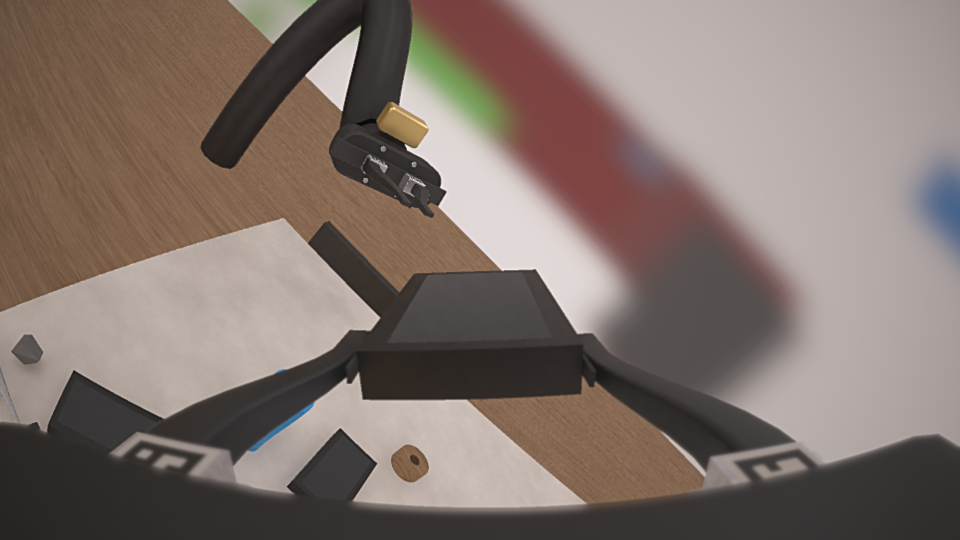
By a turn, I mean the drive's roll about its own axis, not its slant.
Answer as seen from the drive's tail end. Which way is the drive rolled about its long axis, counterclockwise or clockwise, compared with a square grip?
counterclockwise

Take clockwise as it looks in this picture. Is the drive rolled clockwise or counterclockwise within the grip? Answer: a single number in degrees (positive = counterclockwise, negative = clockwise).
3
